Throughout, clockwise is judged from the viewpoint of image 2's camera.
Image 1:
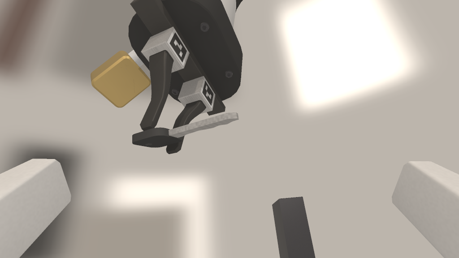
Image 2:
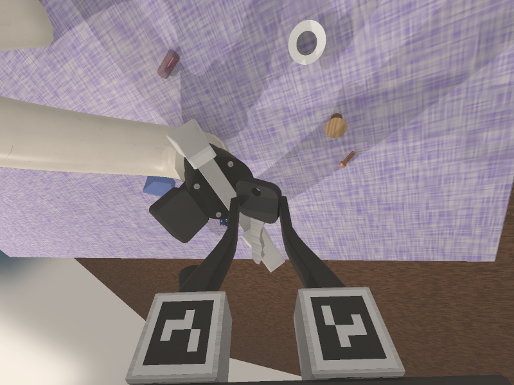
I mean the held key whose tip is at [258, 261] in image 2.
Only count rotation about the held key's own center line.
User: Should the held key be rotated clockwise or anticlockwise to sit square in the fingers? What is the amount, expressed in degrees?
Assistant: anticlockwise, 28°
